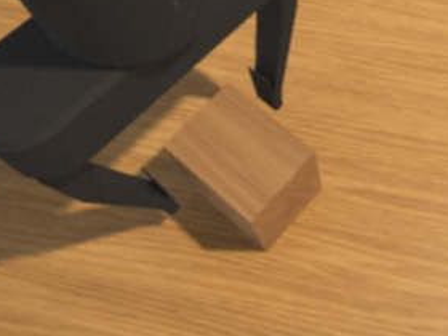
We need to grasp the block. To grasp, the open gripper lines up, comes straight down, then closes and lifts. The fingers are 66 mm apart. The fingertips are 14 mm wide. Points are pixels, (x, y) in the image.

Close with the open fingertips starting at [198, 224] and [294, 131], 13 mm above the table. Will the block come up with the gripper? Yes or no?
Yes
